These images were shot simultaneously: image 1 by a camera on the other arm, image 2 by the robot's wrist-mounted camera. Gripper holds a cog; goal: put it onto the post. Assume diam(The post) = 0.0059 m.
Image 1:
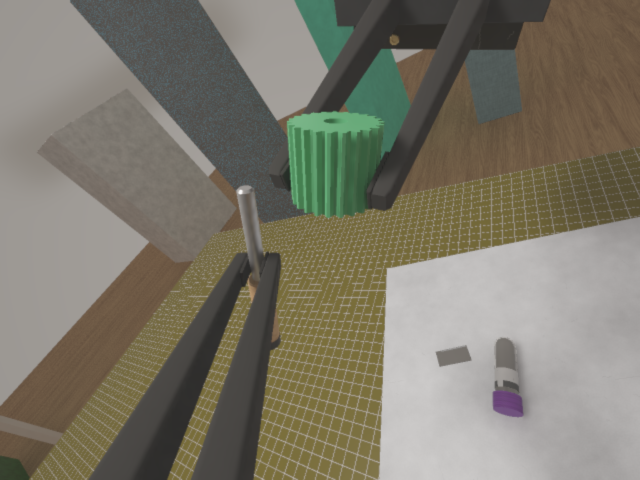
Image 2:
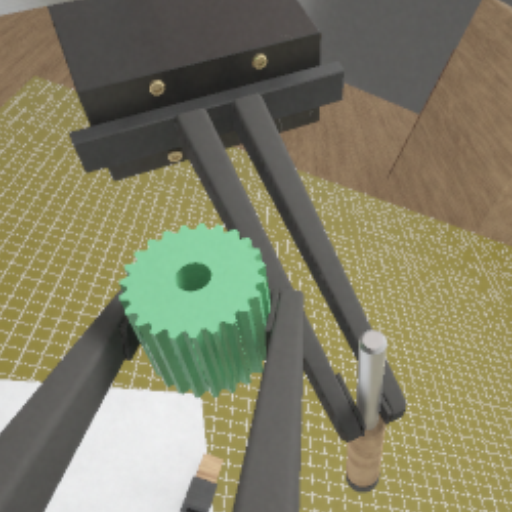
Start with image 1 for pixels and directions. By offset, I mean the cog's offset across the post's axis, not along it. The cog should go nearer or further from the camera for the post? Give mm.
Further, 16 mm.
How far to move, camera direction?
16 mm away from the camera.
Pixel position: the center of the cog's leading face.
(333, 197)
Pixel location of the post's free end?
(244, 187)
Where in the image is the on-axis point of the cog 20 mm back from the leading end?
(335, 126)
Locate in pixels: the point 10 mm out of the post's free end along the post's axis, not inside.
(240, 158)
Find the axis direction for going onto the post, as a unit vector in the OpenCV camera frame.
[0.00, 0.82, 0.57]
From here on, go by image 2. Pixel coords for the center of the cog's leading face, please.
(213, 341)
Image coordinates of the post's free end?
(373, 340)
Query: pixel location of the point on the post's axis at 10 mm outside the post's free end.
(375, 313)
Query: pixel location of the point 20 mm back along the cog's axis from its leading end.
(194, 281)
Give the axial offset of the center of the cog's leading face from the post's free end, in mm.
2 mm
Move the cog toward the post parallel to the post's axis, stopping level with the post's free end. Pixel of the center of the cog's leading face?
(215, 347)
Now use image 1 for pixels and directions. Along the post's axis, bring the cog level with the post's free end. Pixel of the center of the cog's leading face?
(333, 204)
